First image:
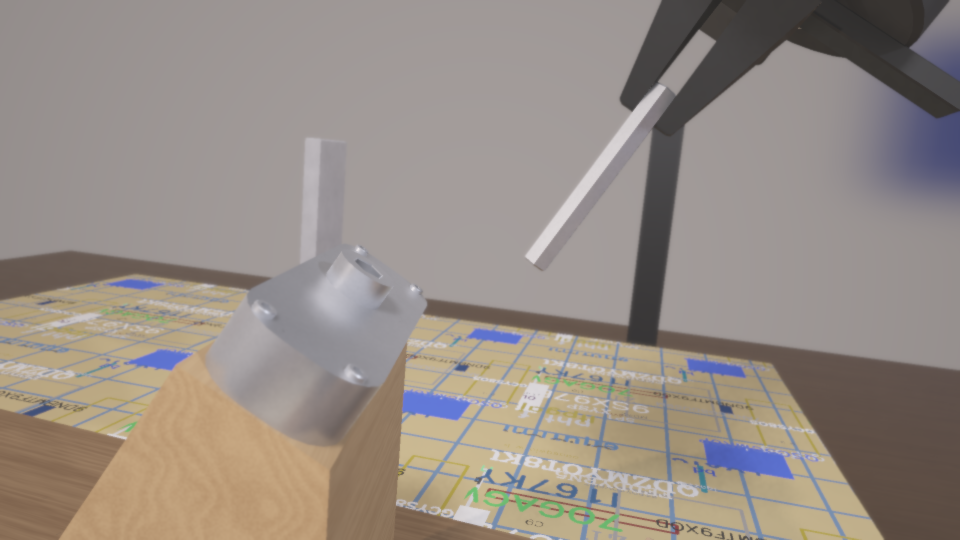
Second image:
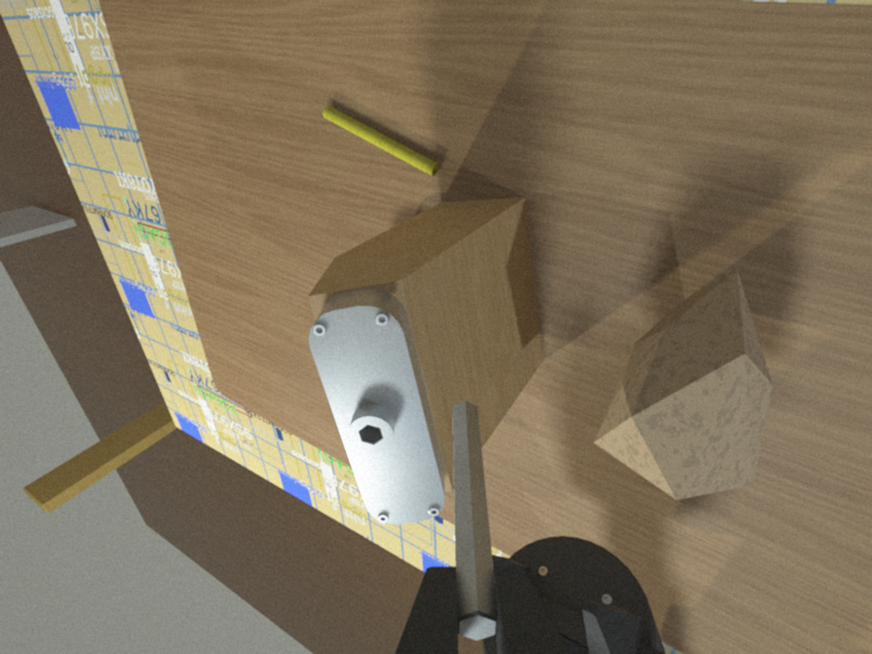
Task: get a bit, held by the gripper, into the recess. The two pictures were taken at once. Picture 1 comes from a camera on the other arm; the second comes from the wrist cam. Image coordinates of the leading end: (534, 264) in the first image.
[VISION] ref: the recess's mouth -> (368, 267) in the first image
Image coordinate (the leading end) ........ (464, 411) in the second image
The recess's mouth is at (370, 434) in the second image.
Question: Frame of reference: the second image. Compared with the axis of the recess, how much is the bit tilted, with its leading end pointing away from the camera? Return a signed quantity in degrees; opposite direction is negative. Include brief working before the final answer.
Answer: Leading end at (464, 411)
50 mm back along its center line: (474, 577)
If it were straight, that would be at (474, 577)
The difference has a component of 0.0 px away from the camera
At about 3.74 px/mm, that's 0.0 / 3.74 = 0.0 mm
Its rear end leans asin(0.0 / 50) = 0° that way
Answer: 0

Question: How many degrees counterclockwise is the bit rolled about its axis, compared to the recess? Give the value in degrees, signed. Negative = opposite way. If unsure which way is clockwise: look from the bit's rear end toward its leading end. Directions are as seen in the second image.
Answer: -10

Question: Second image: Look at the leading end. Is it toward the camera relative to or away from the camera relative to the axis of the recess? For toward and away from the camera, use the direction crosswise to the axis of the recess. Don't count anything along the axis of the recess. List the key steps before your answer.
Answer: The second image: leading end at (464, 411), recess at (370, 434)
The first image: leading end at (534, 264), recess at (368, 267)
Let g be the gap along the axis, d the offset away from the second image's camera, and s the offset to the right in the second image
s ≈ 28.0 mm
In the second image it looks -11.1 mm out along the axis: 0.64 g + 0.76 d - 0.1 s = -11.1
In the first image it looks 27.0 mm out along the axis: 0.97 g - 0.22 d - 0.09 s = 27.0
Solving: g = 23.5 mm, d = -30.7 mm
Answer: toward

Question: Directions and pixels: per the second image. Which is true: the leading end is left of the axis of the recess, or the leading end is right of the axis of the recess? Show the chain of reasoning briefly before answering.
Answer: Leading end at (464, 411), recess at (370, 434)
Gap along the axis ≈ 23.3 mm
Pushed straight in, it lands at (462, 367)
Its miss has a component of 84.0 px right
Scale that way ≈ 3.0 px/mm
Offset = 84.0 / 3.0 = 28.0 mm
Answer: right
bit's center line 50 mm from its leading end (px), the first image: (645, 117)
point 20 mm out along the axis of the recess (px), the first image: (413, 203)
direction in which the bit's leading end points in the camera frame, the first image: [-0.59, 0.80, 0.15]
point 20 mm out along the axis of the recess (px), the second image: (361, 476)
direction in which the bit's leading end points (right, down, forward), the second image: [0.00, -0.43, 0.90]
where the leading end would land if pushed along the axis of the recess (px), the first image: (485, 329)
